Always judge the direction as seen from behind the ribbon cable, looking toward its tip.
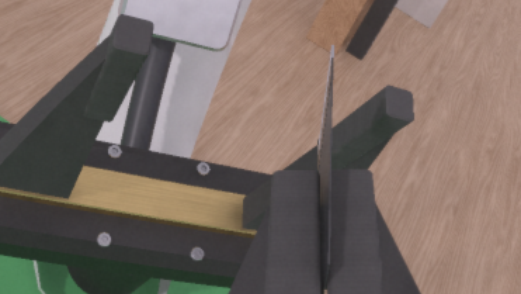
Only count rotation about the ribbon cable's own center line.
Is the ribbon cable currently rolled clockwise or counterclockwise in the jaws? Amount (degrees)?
clockwise, 6°

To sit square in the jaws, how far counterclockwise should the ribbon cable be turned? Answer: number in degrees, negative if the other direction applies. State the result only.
+6
